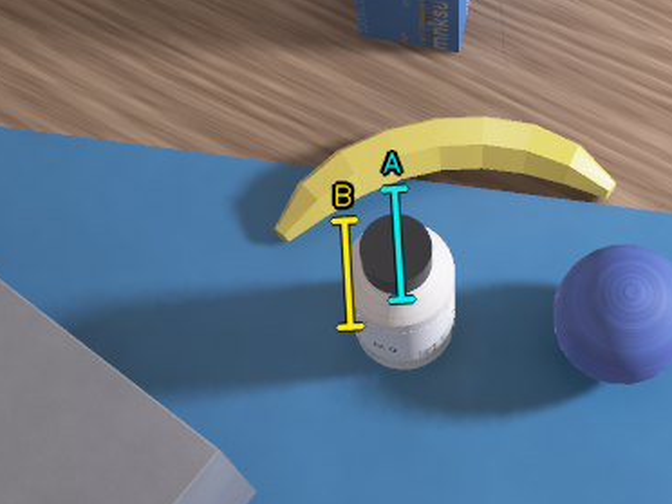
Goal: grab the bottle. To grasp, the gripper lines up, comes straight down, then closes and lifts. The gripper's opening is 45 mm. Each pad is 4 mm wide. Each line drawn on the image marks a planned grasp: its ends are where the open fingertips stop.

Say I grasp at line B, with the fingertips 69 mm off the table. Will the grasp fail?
Yes.
